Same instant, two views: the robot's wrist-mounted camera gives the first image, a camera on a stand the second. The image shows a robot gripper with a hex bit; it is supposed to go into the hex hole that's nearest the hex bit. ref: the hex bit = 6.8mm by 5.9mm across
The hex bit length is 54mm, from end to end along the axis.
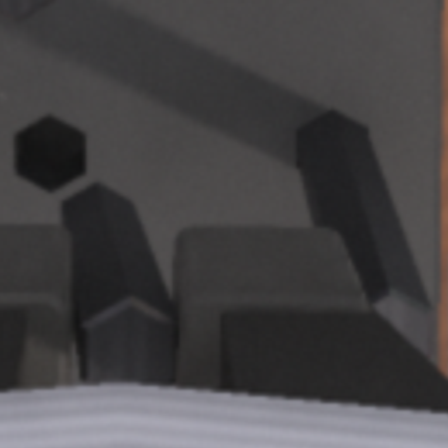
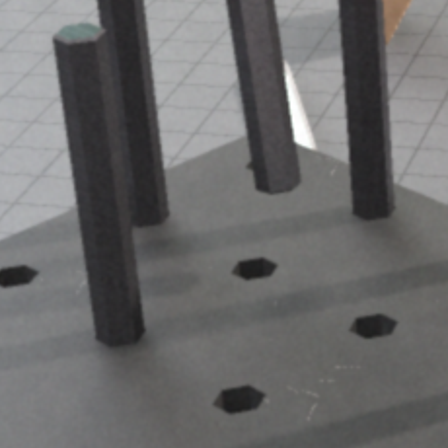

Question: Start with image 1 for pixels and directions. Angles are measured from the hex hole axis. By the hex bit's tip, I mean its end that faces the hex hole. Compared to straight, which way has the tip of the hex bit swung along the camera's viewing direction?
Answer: Away from the camera

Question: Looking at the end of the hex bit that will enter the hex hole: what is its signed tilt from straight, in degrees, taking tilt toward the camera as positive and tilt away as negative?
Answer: -10°

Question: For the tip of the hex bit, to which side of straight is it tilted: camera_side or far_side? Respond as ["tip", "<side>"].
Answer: ["tip", "far_side"]

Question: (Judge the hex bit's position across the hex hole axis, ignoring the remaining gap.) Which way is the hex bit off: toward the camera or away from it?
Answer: Away from the camera, 1.8 mm.

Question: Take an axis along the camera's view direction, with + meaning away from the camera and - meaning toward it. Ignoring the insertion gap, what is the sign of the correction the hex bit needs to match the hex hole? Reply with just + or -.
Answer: -

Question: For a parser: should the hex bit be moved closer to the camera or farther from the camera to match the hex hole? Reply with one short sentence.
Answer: It should be moved closer to the camera.

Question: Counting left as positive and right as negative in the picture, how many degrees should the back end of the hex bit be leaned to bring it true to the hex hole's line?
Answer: 2°

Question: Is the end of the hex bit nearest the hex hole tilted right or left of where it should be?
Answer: left

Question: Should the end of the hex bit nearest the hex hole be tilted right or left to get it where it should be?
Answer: right

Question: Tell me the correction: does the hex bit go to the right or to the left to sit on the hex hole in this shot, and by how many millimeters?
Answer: To the left, 4.4 millimeters
